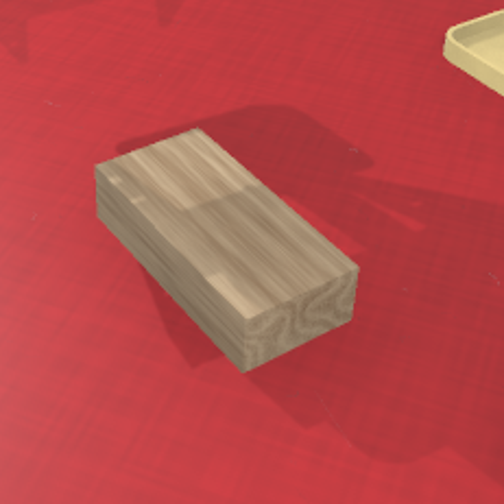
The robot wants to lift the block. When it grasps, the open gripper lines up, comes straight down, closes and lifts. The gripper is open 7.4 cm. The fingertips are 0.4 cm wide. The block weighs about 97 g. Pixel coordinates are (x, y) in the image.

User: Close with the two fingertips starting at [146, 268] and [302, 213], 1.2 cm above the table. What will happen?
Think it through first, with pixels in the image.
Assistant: Way in: clear.
The fingers overlap it by 1.6 cm from their tips.
Width at the pads: 5.2 cm
Once gripped, the pads press on it about 5° from head-on.
Weight: about 97 g
Center of mass: [218, 239], 0.1 cm horizontally from the middle of where it's gripped
The pads can hold that.
Answer: It's held firmly, and lifts cleanly.
